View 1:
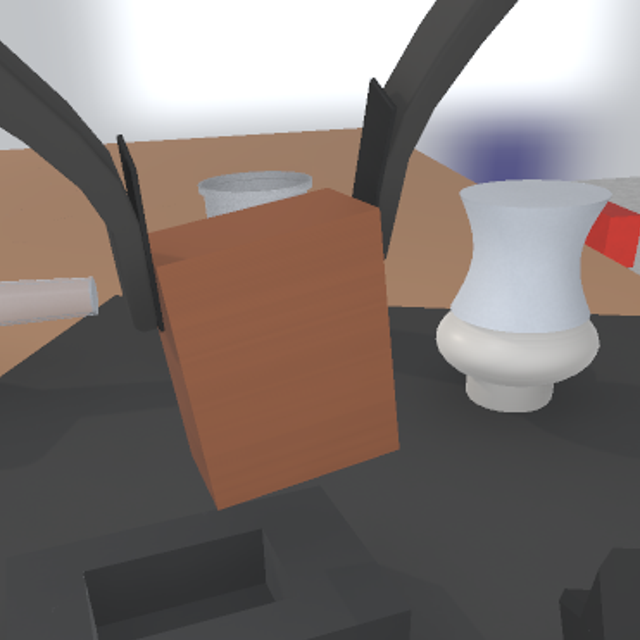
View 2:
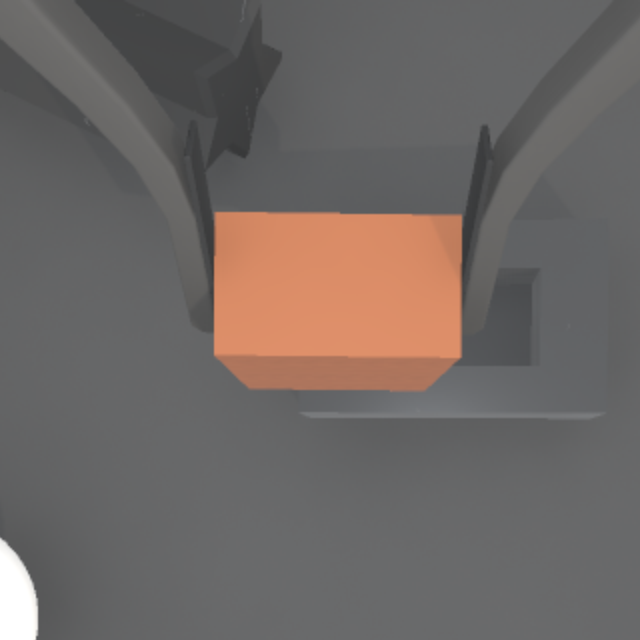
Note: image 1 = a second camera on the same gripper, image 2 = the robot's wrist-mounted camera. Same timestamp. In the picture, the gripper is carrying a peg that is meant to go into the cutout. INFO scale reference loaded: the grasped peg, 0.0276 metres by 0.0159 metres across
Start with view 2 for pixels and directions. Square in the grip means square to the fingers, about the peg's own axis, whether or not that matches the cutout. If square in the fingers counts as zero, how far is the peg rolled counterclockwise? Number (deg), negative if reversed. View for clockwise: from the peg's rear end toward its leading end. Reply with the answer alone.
0

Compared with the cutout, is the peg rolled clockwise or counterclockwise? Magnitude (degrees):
0°

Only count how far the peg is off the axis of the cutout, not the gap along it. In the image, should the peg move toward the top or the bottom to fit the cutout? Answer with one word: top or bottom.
top

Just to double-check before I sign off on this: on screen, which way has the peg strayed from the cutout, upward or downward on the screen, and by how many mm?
Downward, 5.9 mm

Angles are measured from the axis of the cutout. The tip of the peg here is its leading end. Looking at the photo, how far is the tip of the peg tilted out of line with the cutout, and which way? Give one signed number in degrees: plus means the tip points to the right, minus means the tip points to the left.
-7°

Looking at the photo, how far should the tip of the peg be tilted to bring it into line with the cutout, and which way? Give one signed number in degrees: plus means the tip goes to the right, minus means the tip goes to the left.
7°

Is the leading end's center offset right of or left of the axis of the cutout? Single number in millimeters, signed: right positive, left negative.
-19.1
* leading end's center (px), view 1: x=291, y=452
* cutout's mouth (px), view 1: x=187, y=583
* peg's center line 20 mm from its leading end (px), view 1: x=270, y=330
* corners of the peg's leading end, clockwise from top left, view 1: x=192, y=455, x=353, y=403, x=399, y=449, x=218, y=510
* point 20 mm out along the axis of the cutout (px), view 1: x=171, y=467
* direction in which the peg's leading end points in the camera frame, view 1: [0.17, 0.84, 0.51]
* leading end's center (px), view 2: x=337, y=339
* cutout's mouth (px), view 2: x=456, y=317
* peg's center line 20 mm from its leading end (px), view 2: x=337, y=312
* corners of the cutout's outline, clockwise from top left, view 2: x=375, y=270, x=541, y=267, x=539, y=366, x=374, y=366
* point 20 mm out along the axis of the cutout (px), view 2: x=461, y=289
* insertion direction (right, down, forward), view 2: [0.10, -0.01, 0.99]
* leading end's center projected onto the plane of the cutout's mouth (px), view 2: x=347, y=353
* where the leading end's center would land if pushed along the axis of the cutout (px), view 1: x=294, y=529
